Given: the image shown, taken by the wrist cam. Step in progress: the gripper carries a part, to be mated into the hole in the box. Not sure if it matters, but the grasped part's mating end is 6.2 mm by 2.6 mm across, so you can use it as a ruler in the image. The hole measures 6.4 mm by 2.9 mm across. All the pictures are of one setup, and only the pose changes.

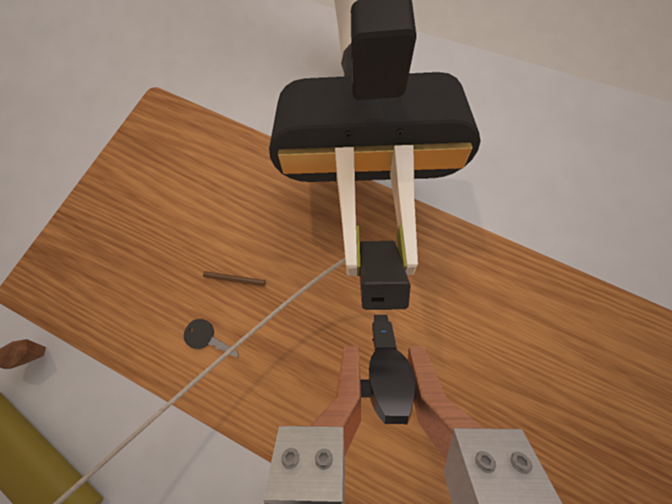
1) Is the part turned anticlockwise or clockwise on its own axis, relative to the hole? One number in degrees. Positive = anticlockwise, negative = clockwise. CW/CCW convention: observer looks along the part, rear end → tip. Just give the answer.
0
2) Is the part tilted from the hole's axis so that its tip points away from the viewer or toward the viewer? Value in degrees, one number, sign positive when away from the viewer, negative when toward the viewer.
0
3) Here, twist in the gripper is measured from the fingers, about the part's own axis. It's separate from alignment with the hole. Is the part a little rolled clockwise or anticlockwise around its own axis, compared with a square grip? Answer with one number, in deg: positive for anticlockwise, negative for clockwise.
0
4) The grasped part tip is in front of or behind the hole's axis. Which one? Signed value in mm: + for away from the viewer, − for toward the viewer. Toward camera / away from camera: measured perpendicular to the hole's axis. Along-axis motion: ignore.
0.0
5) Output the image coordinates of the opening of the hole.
(377, 299)
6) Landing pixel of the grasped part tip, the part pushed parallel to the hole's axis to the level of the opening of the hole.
(377, 299)

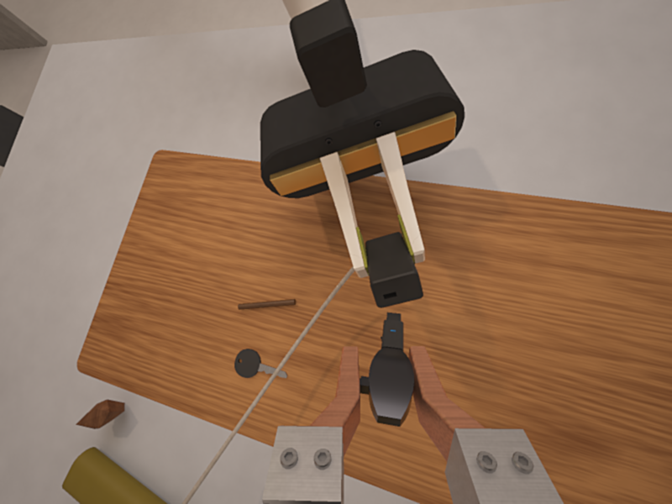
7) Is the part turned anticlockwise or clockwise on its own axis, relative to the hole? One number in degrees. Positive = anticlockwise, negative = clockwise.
-16
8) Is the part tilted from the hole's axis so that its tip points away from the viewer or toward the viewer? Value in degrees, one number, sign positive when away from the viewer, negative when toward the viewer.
-1
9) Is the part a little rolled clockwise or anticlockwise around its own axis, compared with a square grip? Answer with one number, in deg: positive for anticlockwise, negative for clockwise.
0
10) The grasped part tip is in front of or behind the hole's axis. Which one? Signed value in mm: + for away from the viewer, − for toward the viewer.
+1.3
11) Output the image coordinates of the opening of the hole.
(390, 295)
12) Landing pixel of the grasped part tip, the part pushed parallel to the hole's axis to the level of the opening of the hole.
(390, 297)

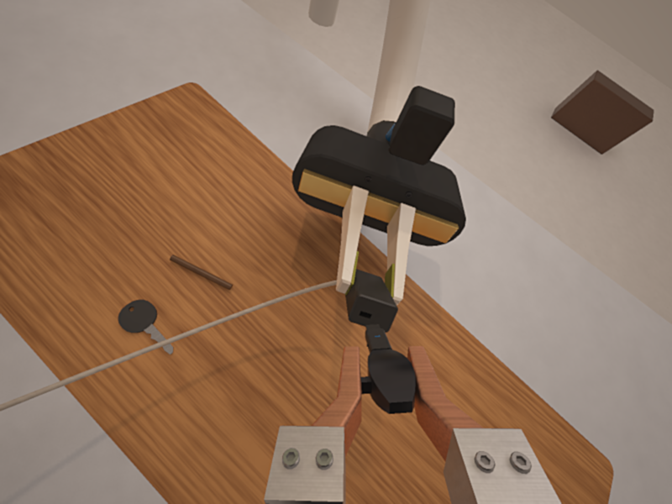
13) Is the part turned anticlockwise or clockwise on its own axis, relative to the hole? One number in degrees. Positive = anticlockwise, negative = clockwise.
+21
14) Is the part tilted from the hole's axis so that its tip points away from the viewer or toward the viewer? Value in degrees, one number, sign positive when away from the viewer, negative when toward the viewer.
-1
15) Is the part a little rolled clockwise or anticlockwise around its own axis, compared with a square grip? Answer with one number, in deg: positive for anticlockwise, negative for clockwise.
0
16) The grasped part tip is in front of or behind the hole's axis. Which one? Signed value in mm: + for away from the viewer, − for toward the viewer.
-2.5
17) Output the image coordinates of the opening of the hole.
(365, 314)
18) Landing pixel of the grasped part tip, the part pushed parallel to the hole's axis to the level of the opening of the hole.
(367, 309)

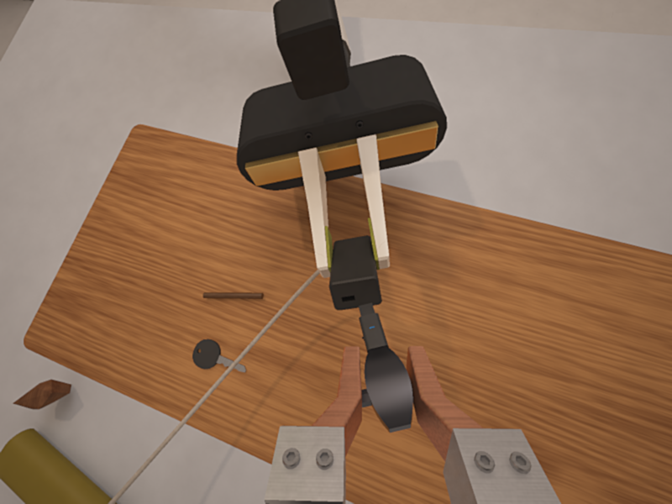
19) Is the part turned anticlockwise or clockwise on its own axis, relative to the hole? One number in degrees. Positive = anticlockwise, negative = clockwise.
0
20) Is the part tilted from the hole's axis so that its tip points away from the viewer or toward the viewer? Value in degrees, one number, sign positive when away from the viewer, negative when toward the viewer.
-17
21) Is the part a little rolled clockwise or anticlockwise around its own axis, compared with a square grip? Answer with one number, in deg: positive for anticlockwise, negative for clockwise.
+8
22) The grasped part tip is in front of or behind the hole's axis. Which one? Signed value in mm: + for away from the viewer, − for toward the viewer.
-3.3
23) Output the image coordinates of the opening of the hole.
(348, 298)
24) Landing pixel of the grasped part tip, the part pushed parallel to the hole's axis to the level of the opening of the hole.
(364, 292)

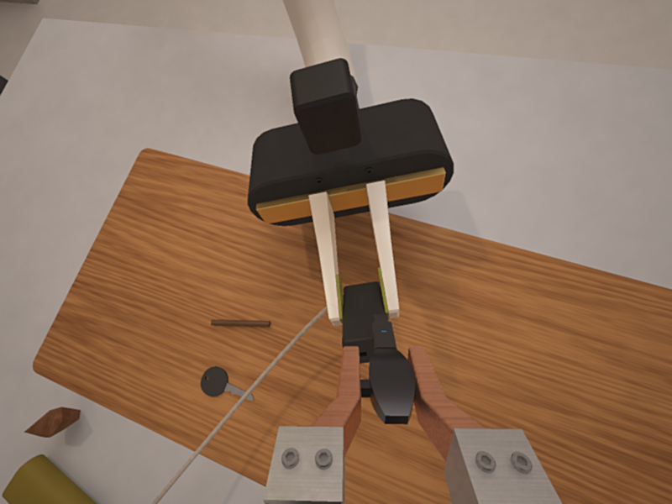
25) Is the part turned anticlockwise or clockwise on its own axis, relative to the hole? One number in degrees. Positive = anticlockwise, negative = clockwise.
-9
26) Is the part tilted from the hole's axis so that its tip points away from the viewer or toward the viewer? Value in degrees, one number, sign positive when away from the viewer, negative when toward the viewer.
0
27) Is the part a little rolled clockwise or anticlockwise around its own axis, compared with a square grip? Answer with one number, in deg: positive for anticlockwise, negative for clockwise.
0
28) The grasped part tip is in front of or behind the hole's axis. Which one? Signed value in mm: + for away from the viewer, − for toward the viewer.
-23.4
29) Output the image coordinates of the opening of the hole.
(360, 354)
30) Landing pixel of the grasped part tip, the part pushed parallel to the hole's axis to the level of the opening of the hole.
(380, 315)
